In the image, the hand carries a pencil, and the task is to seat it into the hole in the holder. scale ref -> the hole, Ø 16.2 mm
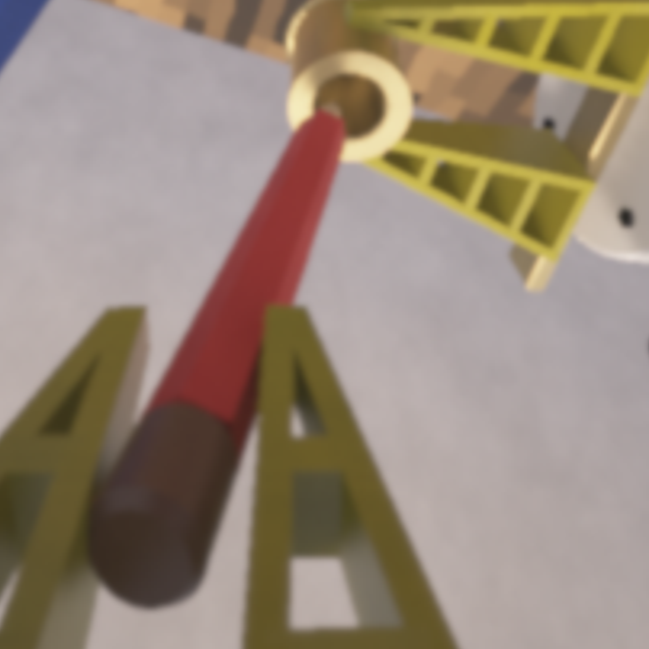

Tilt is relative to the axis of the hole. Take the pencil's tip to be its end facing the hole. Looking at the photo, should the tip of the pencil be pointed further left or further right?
It should be pointed further left.
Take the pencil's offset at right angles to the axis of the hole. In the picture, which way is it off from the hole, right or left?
left
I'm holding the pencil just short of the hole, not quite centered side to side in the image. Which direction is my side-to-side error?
Leftward.
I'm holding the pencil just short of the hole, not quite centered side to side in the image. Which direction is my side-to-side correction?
Rightward.
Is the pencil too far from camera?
No
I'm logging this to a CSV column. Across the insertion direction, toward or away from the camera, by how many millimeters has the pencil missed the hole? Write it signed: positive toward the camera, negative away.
1.5
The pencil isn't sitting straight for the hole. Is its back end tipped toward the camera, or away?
Toward
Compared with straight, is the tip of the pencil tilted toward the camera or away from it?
The tip is tilted 12° away from the camera.
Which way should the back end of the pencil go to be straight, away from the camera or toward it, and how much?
Away from the camera, 12 degrees.
